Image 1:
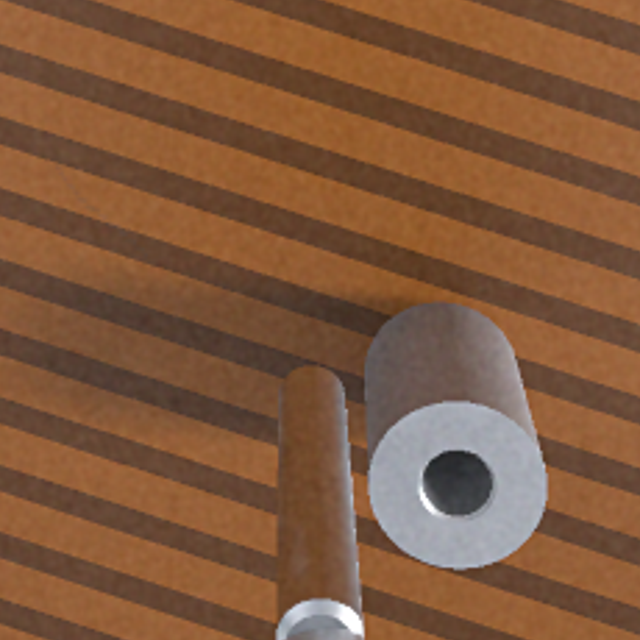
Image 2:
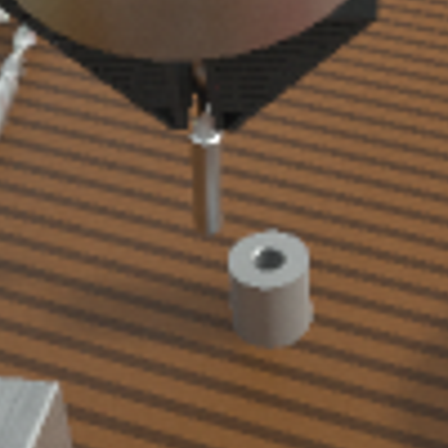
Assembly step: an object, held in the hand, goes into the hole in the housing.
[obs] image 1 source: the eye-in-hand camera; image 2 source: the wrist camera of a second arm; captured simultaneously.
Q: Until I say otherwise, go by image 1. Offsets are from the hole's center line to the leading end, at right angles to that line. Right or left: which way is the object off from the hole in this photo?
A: It's off to the left.
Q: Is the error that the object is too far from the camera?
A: No
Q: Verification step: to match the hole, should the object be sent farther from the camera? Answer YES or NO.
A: YES
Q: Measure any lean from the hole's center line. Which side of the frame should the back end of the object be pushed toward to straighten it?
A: Left
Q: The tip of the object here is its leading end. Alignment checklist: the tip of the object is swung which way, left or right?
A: left
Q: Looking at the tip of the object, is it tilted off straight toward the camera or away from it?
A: Toward
